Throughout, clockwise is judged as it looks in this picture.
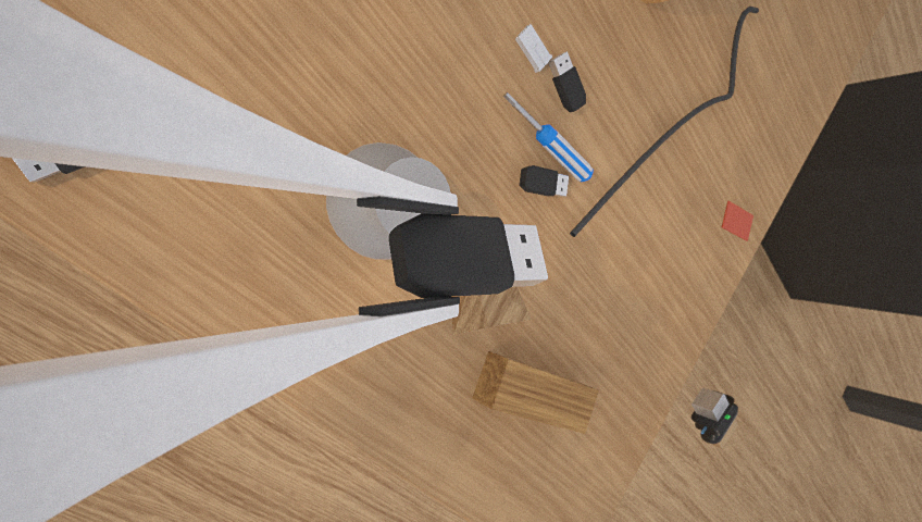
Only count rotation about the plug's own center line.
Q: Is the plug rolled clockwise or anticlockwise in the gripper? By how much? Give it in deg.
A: 19.0° anticlockwise
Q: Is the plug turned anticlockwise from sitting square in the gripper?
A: Yes
